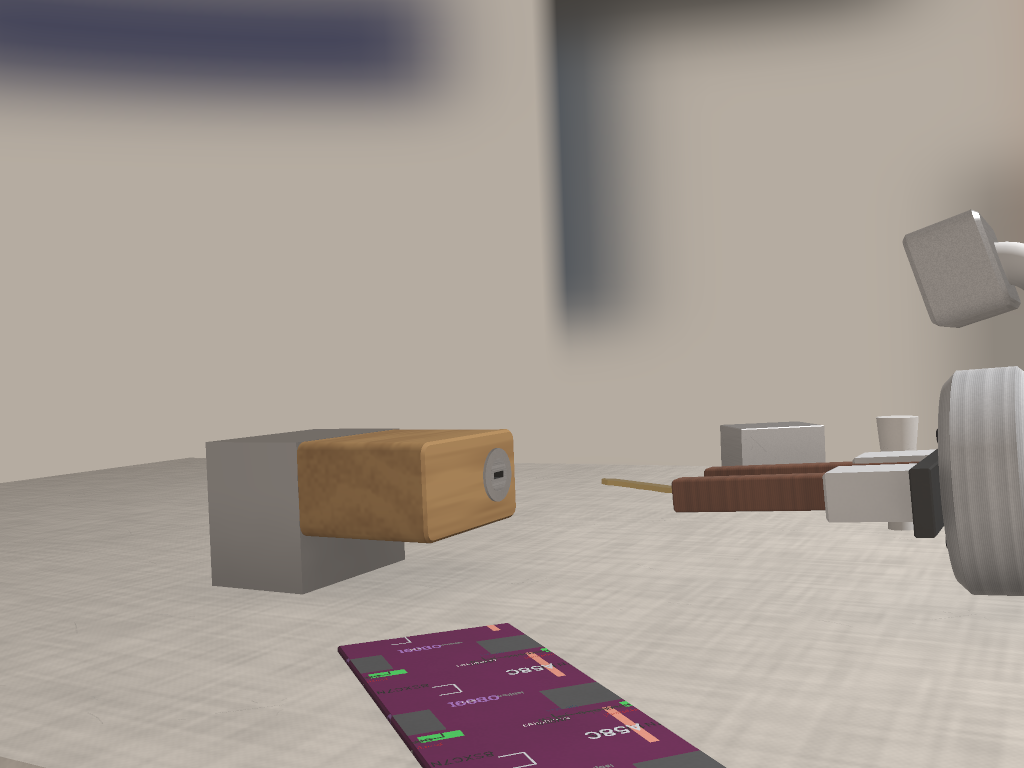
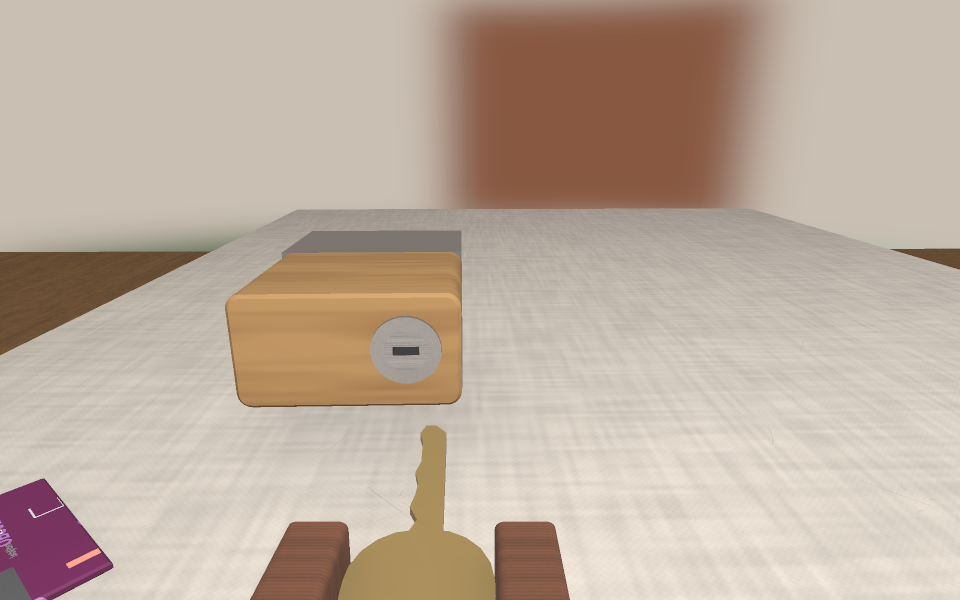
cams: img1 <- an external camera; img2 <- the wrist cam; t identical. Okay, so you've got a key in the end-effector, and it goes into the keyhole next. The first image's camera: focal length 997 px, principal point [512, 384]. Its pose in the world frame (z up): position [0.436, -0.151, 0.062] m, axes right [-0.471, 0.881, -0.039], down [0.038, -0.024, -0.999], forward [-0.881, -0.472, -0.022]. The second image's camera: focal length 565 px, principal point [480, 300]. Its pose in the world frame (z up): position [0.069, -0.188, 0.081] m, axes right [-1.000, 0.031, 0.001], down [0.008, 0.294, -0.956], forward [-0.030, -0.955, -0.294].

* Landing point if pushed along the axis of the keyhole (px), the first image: [510, 478]
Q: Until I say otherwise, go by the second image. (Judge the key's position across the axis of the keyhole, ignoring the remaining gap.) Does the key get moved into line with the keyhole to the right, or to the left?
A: left
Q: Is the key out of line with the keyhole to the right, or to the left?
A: right
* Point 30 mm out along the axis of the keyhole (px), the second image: [394, 396]
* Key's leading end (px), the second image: [431, 428]
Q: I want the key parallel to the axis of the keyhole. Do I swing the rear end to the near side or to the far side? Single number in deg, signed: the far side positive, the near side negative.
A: -5
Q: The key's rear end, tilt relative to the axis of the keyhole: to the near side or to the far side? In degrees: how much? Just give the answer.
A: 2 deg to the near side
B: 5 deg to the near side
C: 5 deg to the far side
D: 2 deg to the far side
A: C
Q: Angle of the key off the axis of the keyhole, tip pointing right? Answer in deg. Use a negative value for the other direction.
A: -1
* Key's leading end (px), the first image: [602, 481]
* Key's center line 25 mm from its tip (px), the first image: [663, 488]
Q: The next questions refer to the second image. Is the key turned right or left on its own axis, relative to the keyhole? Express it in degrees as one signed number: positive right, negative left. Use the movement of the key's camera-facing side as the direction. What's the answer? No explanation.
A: 0
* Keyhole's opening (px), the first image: [498, 474]
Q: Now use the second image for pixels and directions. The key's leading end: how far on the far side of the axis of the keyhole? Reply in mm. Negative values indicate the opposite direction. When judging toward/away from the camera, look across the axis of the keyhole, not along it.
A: 1.0
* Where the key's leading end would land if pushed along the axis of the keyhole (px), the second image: [438, 359]
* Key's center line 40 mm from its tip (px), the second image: [420, 571]
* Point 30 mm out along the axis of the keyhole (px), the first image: [566, 476]
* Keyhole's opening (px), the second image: [405, 351]
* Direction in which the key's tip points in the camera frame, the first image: [-0.88, -0.07, 0.47]
